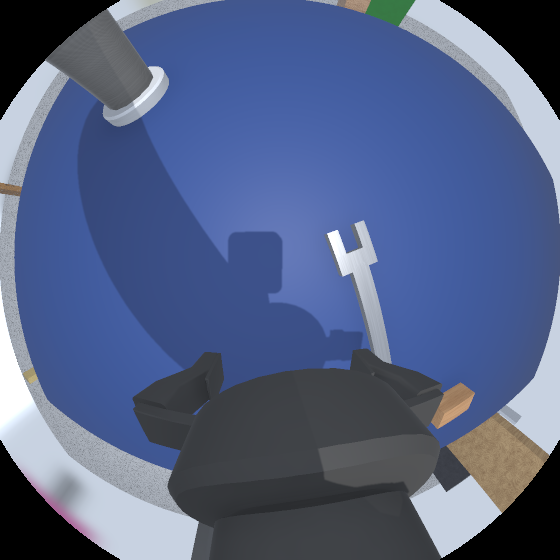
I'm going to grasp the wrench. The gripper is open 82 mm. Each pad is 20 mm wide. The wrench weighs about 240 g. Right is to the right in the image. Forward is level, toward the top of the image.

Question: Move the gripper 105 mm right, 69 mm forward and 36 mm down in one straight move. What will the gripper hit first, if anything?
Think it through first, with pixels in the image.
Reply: Path of the gripper's tip: [288, 367] to [406, 257]
Height above the table: 52 mm to 16 mm
Nothing is in the way.
Answer: Nothing
